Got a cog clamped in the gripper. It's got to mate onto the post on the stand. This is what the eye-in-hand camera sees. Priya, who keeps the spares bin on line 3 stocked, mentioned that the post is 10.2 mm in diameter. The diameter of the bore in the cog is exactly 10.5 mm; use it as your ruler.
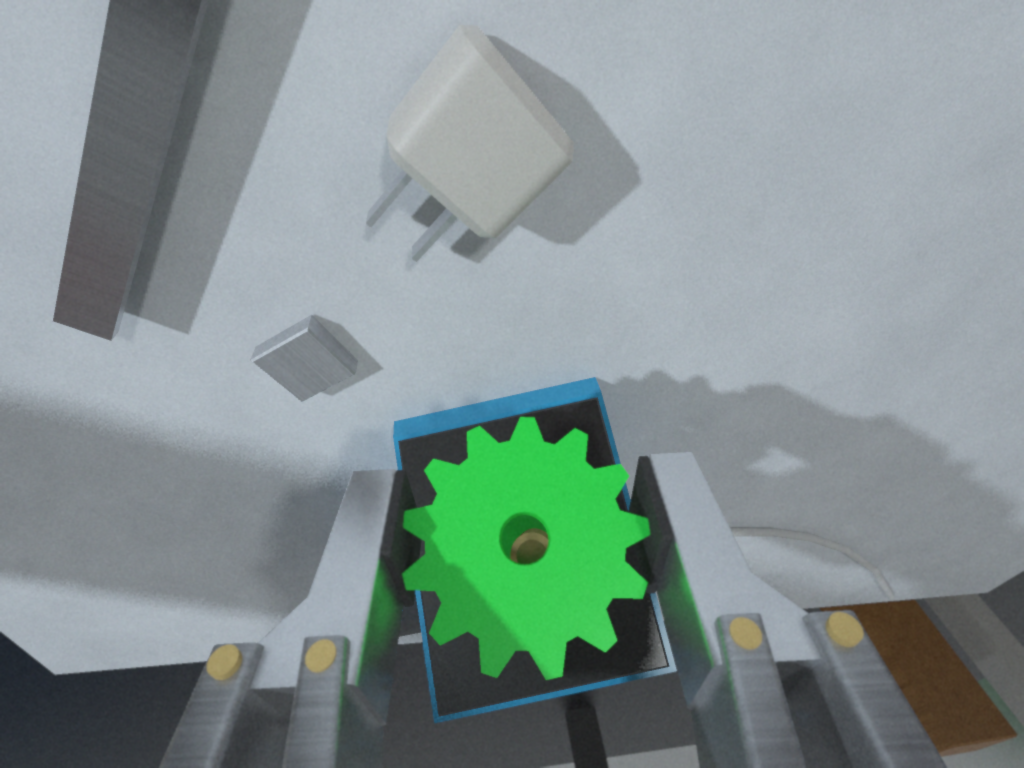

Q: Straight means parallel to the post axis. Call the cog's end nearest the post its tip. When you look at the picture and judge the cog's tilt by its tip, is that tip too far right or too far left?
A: The tip is too far left.

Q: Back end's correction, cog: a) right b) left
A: b

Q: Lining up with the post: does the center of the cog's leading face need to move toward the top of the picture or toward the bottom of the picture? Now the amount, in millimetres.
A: Down, 4 mm

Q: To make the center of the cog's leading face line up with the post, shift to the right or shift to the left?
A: Right

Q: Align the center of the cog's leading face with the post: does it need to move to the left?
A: No

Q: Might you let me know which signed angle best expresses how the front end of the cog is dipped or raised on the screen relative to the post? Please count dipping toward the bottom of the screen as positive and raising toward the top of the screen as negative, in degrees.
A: +3.8°

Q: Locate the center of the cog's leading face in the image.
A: (524,539)

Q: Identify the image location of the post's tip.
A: (532,555)

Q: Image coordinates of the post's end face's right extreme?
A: (547,556)

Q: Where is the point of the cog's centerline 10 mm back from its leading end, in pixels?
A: (524,538)

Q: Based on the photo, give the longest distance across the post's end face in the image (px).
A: 33 px

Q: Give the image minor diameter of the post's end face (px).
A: 31 px

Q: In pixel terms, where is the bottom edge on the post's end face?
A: (532,572)

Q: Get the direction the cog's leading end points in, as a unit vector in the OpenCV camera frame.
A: [0.03, 0.32, 0.95]

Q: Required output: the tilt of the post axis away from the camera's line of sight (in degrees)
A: 4.7°

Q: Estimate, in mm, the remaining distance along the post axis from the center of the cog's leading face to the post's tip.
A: Hard to tell when looking along the axis: roughly 0 to 8 mm. A look from the side would settle it.

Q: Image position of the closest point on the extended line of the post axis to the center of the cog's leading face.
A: (531,557)

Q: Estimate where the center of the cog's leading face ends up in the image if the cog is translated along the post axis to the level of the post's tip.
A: (525,538)

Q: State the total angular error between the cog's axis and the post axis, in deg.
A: 4.3°
